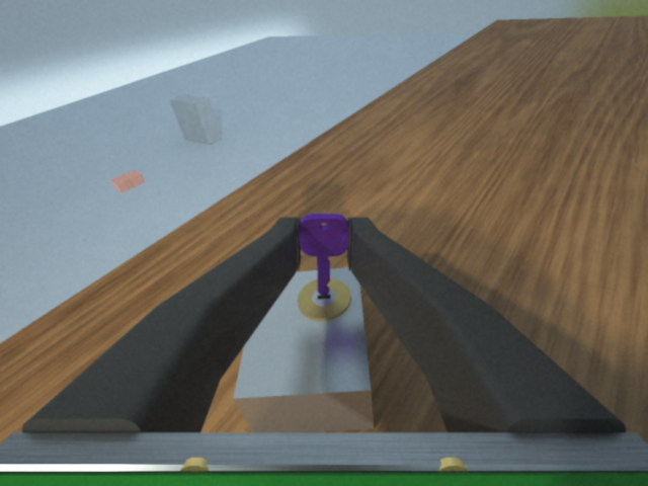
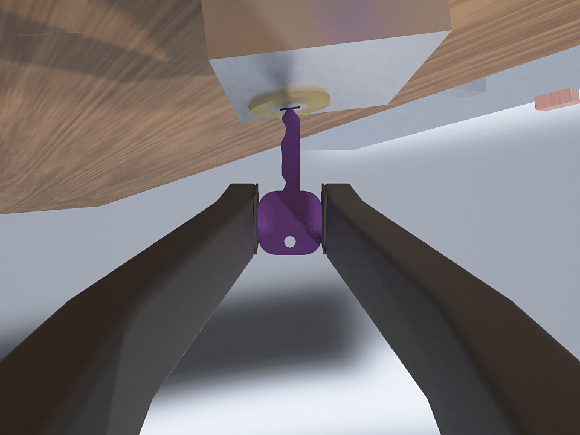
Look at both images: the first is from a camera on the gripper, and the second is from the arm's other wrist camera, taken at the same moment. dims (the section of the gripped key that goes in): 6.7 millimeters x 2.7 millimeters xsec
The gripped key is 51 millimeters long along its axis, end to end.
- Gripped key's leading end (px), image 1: (323, 294)
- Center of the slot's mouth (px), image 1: (323, 296)
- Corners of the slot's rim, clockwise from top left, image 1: (317, 295), (330, 294), (330, 298), (317, 299)
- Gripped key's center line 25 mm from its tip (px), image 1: (323, 259)
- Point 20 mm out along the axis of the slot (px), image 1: (318, 269)
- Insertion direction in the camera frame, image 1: [0.12, 0.77, 0.62]
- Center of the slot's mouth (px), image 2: (290, 108)
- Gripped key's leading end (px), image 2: (290, 110)
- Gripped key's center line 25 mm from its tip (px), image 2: (290, 181)
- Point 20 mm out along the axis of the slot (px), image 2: (297, 165)
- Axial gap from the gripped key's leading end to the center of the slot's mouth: 0.3 mm
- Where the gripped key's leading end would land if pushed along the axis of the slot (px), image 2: (289, 109)
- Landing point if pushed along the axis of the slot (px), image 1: (324, 294)

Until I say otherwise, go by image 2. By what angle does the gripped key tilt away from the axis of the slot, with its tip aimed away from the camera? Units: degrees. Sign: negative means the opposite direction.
1

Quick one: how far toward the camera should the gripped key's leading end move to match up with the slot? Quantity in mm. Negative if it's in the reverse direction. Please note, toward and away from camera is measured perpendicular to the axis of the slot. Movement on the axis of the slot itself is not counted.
1.7

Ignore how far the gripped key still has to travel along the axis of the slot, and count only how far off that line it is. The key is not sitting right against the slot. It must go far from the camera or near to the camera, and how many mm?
Near to the camera, by 1.7 mm.

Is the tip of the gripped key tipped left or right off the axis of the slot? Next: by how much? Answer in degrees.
Right, 7°

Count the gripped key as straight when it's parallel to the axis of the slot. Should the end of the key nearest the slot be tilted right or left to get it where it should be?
left

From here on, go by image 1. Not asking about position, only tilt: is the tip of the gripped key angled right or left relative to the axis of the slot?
Left

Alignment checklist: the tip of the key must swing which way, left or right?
right
